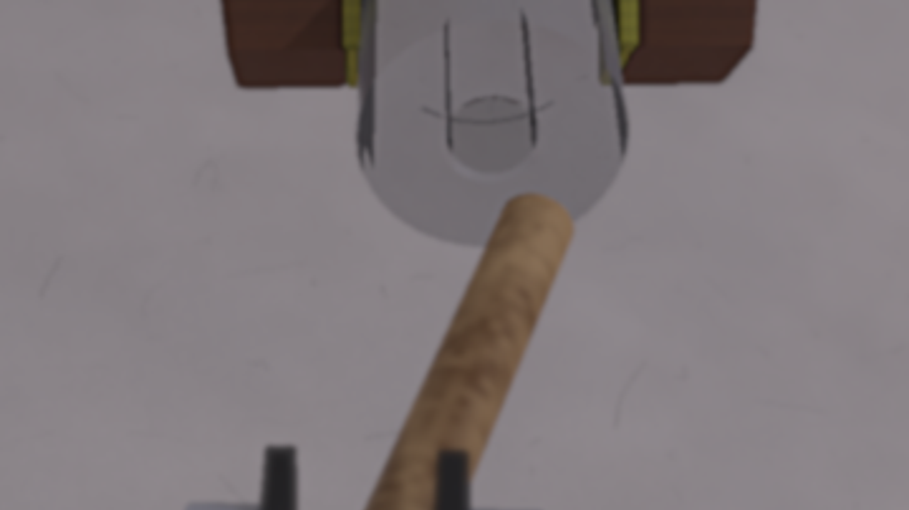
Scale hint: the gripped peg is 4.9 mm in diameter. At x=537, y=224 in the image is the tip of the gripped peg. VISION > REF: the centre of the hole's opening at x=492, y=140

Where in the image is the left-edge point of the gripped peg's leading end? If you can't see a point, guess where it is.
x=500, y=219

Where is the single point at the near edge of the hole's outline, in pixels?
x=489, y=102

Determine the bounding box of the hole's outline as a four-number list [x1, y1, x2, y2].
[447, 102, 537, 177]

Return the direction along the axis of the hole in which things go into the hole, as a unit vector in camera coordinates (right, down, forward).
[0.01, -0.73, 0.68]

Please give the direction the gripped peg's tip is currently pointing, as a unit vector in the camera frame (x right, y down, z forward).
[0.32, -0.71, 0.63]

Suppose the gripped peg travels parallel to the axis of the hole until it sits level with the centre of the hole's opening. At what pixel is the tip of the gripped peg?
x=528, y=111

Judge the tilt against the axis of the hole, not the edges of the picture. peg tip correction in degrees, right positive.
-18

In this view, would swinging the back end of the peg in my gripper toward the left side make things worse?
Yes

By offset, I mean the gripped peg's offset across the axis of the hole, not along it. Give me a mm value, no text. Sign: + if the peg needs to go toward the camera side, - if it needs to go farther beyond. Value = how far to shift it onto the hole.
-2.1

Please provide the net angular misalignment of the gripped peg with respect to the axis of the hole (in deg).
18°
